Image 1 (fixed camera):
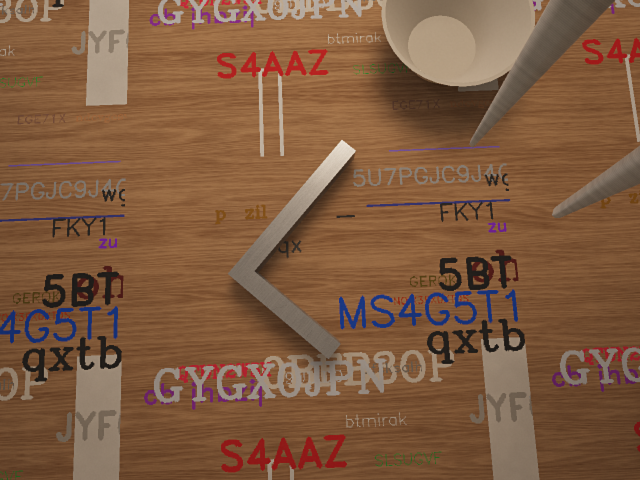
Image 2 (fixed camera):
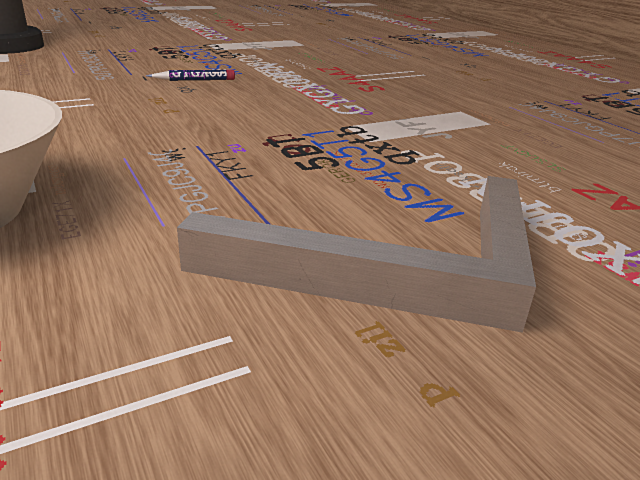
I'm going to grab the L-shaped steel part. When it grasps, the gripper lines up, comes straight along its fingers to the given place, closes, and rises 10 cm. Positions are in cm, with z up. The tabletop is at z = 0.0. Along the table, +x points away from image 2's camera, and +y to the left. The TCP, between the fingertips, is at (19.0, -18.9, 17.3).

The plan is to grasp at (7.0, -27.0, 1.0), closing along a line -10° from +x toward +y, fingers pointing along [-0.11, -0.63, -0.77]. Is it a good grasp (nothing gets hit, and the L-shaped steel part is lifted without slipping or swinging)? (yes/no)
yes
